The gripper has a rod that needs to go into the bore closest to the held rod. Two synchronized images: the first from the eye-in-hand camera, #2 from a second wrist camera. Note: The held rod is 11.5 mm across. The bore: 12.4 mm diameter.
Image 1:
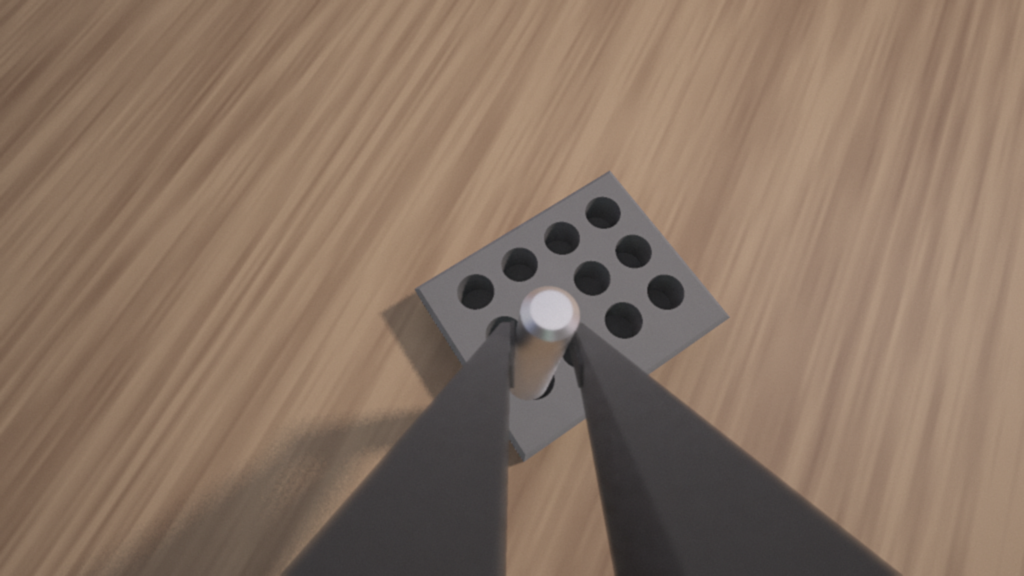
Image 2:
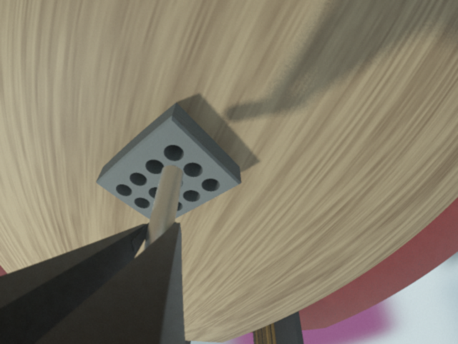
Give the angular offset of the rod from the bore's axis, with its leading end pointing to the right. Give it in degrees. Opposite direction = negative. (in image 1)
-5

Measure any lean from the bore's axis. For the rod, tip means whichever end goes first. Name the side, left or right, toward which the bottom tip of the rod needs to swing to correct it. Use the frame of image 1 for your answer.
right

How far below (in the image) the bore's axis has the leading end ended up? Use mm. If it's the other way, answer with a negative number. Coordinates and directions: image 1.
3.3

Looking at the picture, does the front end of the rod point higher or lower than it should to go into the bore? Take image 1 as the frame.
lower

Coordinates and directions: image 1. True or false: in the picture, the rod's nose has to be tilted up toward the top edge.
True

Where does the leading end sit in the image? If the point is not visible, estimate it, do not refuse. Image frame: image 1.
[526, 381]

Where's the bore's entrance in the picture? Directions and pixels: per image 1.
[535, 379]

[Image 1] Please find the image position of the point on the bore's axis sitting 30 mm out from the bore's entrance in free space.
[538, 361]

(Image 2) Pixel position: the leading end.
[173, 170]

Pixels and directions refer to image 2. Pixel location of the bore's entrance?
[173, 153]

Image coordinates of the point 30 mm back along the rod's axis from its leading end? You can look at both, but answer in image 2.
[162, 220]

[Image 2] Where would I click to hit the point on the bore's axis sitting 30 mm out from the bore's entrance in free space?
[166, 189]

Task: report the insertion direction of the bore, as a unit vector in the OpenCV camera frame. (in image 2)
[-0.04, -0.68, 0.73]

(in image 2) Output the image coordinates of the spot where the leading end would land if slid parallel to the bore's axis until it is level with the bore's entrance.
[177, 148]

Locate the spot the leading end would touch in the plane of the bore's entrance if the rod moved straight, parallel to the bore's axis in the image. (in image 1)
[525, 390]
